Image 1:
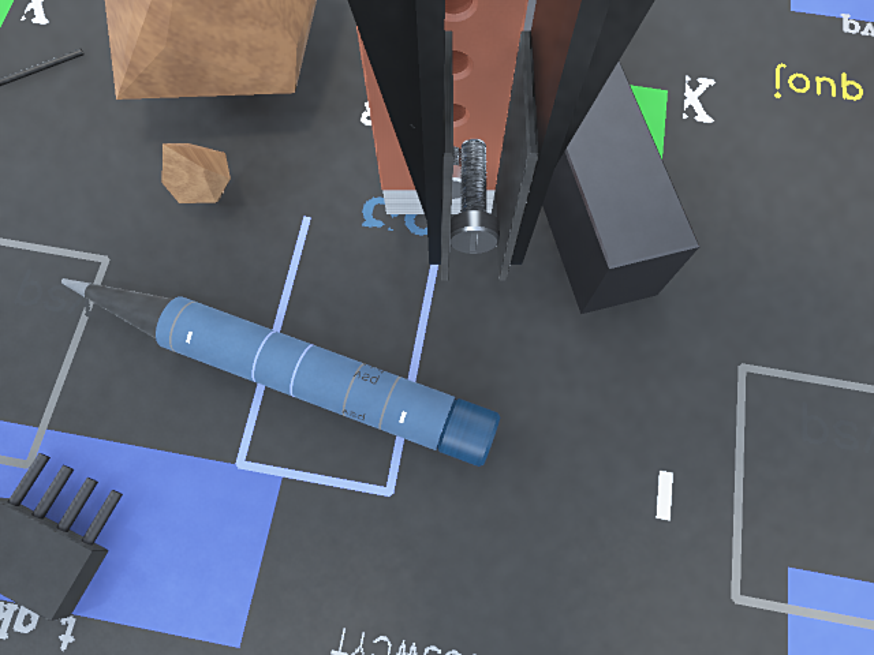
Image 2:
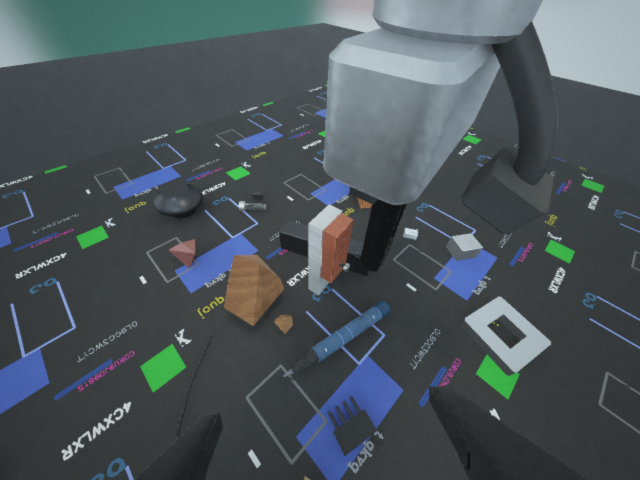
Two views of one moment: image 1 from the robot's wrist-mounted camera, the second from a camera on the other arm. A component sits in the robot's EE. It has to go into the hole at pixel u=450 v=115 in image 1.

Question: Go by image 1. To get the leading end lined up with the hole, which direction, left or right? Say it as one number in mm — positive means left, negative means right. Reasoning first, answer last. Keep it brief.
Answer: Leading end at (473, 145), hole at (450, 115)
Gap along the axis ≈ 13.6 mm
Pushed straight in, it lands at (472, 88)
Its miss has a component of 22.3 px right
Scale that way ≈ 4.81 px/mm
Offset = 22.3 / 4.81 = 4.6 mm
Answer: 4.6
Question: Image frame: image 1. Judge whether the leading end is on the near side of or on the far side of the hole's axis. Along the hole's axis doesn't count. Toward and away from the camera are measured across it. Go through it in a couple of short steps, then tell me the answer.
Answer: Image 1: leading end at (473, 145), hole at (450, 115)
Image 2: leading end at (356, 254), hole at (342, 255)
Let g be the gap along the axis, d the offset away from image 1's camera, and s the offset to the right in image 1
s ≈ 4.6 mm
In image 1 it looks 5.6 mm out along the axis: 0.8 g + 0.6 d - 0.01 s = 5.6
In image 2 it looks -8.6 mm across the axis (down is positive): 0.55 d - 0.83 s = -8.6
Solving: g = 13.6 mm, d = -8.7 mm
Answer: near side
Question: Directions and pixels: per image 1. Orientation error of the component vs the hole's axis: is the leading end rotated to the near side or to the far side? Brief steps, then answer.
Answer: Leading end at (473, 145)
20 mm back along its center line: (473, 235)
If it were straight, that would be at (475, 238)
The difference has a component of 2.9 px to the near side
At about 2.46 px/mm, that's 2.9 / 2.46 = 1.2 mm
Its back end leans asin(1.2 / 20) = 3° that way, so its leading end points to the far side
Answer: far side
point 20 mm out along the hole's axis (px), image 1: (451, 198)
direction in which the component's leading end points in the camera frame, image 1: [0.02, -0.93, 0.38]
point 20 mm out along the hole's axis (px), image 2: (358, 265)
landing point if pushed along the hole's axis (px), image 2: (345, 248)
